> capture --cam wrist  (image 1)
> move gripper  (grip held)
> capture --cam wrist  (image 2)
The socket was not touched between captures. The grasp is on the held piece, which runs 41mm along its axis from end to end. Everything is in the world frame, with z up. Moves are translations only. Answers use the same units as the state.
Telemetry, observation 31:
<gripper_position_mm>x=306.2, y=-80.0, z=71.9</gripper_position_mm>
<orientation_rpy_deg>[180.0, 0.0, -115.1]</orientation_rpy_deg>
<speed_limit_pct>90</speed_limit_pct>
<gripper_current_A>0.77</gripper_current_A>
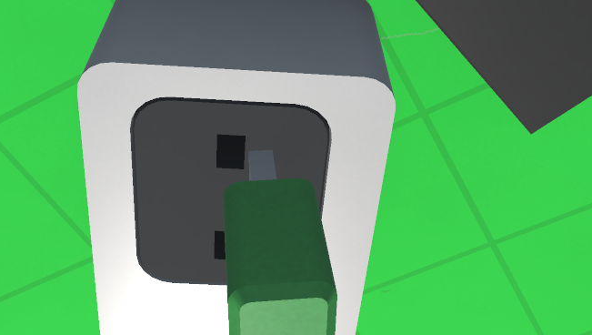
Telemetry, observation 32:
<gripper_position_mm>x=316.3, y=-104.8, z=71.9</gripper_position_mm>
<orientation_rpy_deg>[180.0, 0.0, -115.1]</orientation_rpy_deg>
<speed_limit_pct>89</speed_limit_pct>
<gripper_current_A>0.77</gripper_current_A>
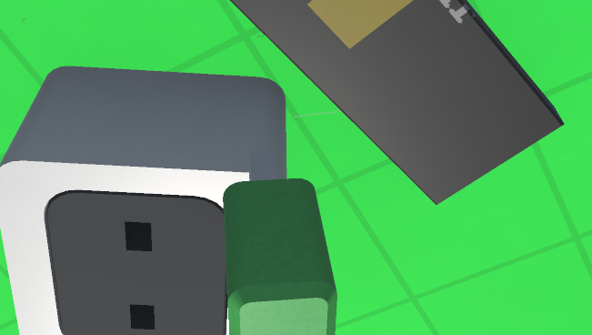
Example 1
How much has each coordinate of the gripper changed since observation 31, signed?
x=10.1, y=-24.8, z=0.0

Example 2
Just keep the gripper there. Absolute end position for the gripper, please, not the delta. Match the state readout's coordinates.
x=316.3, y=-104.8, z=71.9
